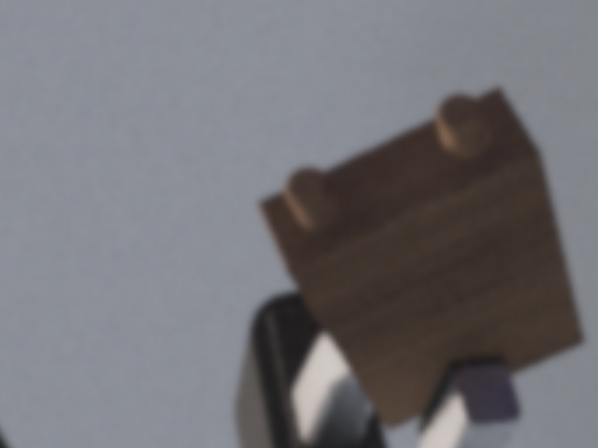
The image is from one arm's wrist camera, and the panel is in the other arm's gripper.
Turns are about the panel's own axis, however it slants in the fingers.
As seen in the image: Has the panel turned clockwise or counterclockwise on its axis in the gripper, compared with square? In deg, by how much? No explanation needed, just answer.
Counterclockwise, 10°

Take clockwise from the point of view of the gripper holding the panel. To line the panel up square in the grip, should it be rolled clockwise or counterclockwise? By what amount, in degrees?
Counterclockwise, 10°

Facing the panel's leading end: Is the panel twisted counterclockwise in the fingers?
Yes
